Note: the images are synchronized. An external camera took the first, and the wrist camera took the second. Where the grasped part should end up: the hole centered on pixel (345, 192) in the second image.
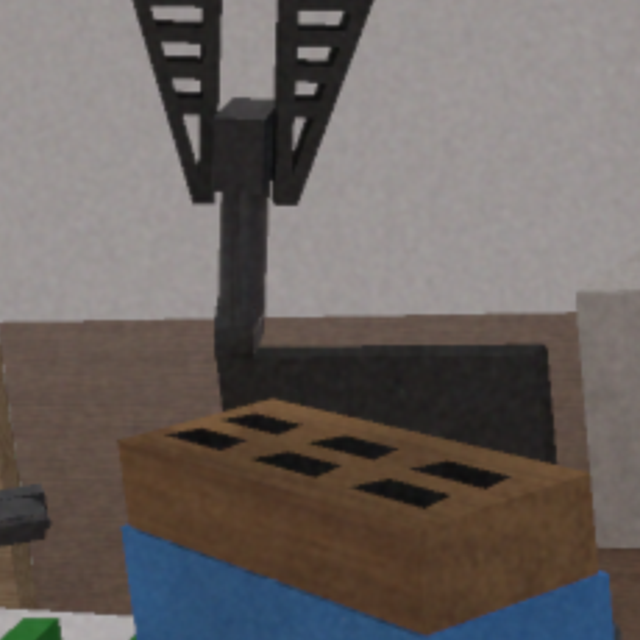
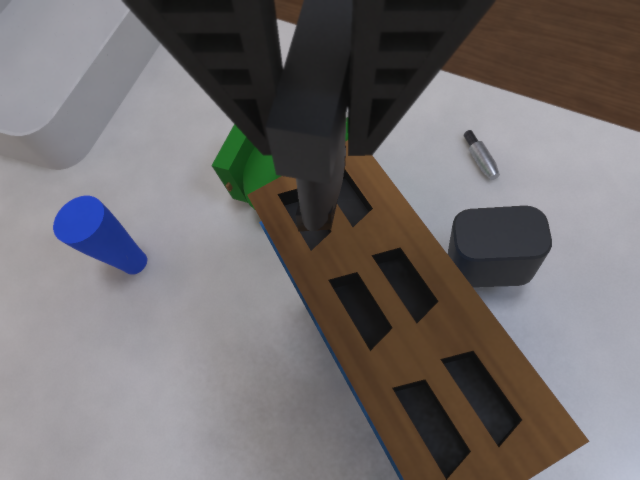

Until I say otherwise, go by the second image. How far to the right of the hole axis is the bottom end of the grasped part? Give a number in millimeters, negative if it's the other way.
-6.3
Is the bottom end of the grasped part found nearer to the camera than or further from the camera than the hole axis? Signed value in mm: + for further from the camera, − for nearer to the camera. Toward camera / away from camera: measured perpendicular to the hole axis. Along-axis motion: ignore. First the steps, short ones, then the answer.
The second image: lower end at (323, 195), hole at (345, 192)
The first image: lower end at (240, 345), hole at (263, 423)
Let g be the gap along the axis, d the offset away from the second image's camera, and s the offset to the right in the second image
s ≈ -6.3 mm
In the second image it looks 0.5 mm out along the axis: 0.53 g + 0.85 d + 0.03 s = 0.5
In the first image it looks 16.7 mm out along the axis: 0.97 g + 0.23 d + 0.07 s = 16.7
Solving: g = 20.5 mm, d = -12.0 mm
Answer: -12.0
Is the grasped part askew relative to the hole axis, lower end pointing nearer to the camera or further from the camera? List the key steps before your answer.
If it were straight, the grasped part would be seen about 33° from end-on
It's seen about 27° from end-on
Its back end leans 33 - 27 = 6° nearer to the camera, so its lower end points further from the camera
Answer: Further
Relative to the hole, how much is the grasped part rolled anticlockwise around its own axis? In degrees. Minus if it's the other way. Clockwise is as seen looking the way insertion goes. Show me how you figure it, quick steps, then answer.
Across its lower end, its midline runs from (309, 193) to (337, 198)
Matched to the hole, that would run from (310, 202) to (336, 189)
So it's rolled about 40° clockwise
Answer: -40
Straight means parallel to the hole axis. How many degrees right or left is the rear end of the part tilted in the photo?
7° right.
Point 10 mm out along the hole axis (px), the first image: (257, 378)
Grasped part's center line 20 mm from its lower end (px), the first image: (243, 252)
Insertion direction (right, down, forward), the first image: [0.11, 0.97, 0.20]
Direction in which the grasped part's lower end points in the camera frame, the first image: [-0.04, 0.97, 0.26]
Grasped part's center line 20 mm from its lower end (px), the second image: (321, 154)
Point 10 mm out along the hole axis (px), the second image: (341, 174)
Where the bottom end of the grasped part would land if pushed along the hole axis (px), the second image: (334, 231)
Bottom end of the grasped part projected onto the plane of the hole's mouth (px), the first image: (251, 439)
